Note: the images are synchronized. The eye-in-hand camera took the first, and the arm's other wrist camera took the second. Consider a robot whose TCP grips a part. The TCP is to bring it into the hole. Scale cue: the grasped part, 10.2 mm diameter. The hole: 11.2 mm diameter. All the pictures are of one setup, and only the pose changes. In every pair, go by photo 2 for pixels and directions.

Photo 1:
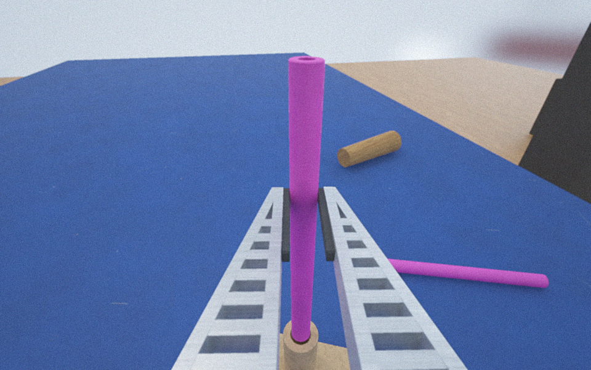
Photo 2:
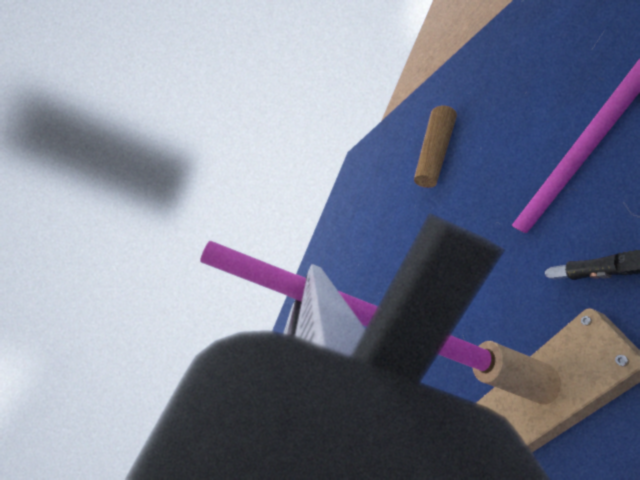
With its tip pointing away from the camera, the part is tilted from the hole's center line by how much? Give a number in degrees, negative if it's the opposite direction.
0.0

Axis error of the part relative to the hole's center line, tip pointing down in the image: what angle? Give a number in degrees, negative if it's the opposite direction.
0.0

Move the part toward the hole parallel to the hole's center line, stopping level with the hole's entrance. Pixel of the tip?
(485, 361)

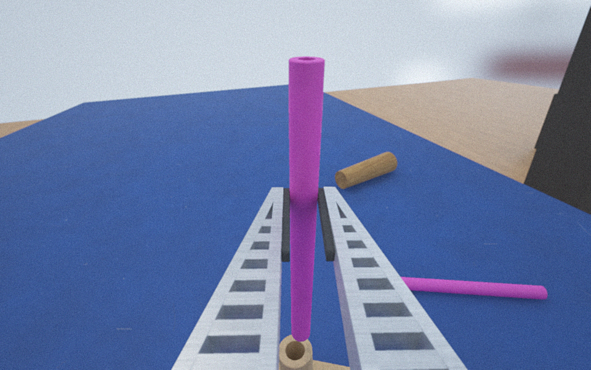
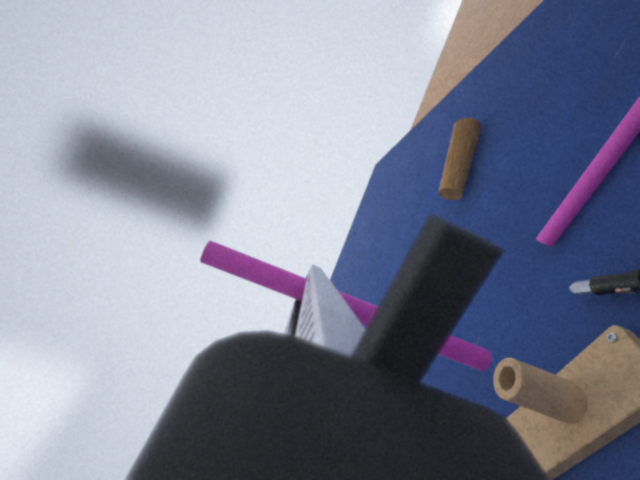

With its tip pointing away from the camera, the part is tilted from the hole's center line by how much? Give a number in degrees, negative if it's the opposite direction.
+6.2

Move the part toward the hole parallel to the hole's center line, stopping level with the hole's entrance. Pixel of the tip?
(509, 369)

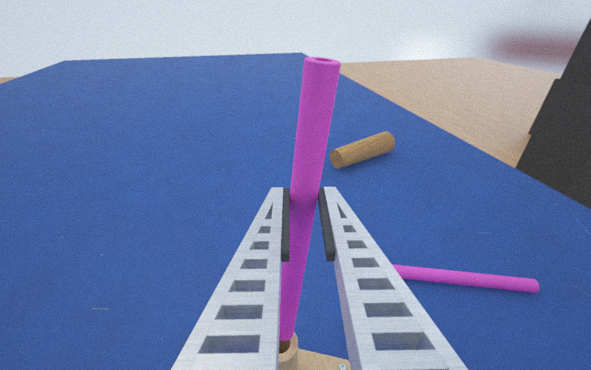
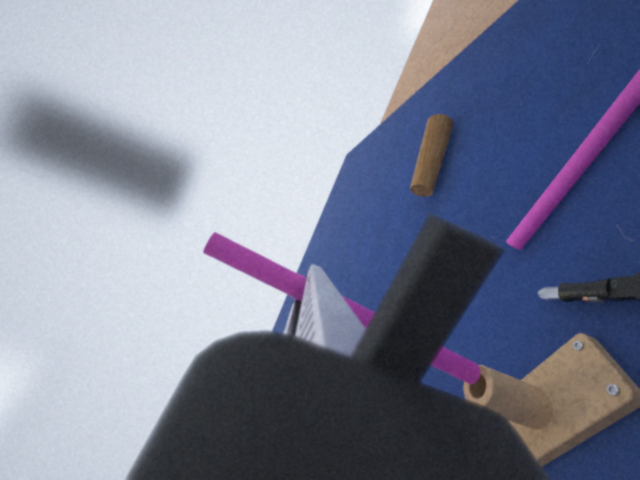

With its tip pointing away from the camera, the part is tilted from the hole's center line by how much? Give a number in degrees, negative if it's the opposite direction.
+2.9

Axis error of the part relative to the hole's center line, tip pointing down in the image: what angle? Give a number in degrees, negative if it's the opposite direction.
+4.8

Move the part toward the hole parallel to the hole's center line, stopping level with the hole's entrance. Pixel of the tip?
(474, 374)

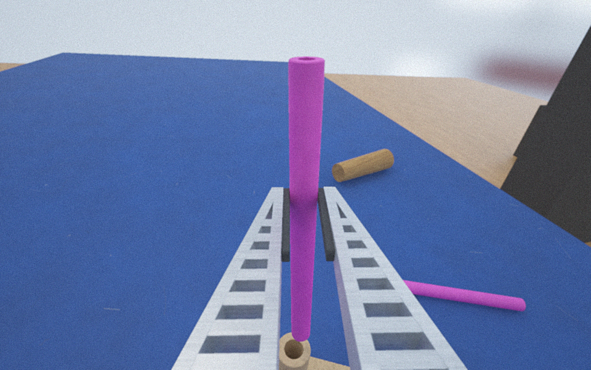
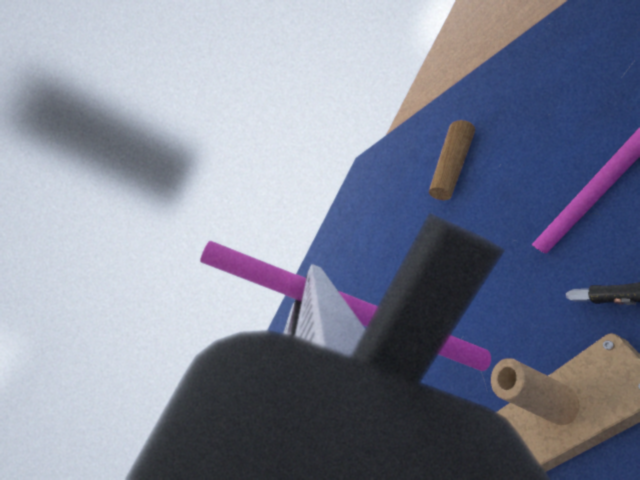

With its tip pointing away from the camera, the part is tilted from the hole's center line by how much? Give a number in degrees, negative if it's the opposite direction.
-0.5

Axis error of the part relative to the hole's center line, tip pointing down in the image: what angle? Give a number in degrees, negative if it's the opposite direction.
-4.2

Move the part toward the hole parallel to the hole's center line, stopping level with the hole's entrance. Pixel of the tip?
(508, 372)
